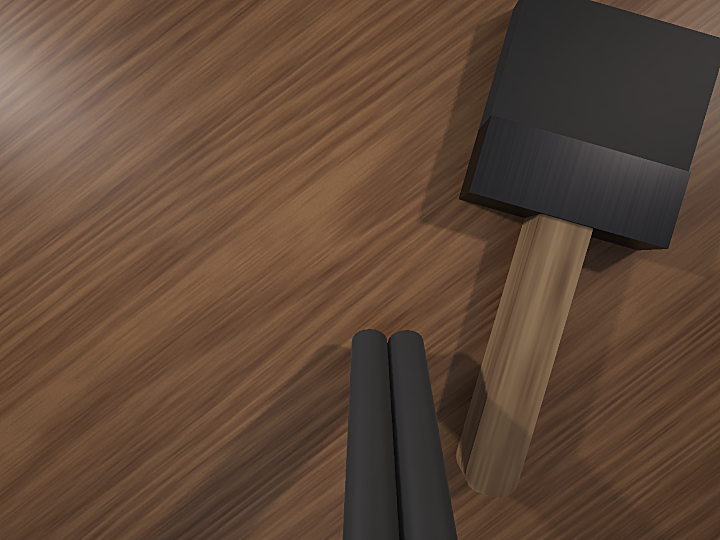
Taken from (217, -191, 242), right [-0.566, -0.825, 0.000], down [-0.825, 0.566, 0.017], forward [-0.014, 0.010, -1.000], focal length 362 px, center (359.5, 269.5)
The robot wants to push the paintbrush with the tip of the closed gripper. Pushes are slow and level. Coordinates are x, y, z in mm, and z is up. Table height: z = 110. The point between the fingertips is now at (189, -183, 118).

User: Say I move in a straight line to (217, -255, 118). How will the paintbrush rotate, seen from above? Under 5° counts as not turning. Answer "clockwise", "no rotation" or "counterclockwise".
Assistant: clockwise
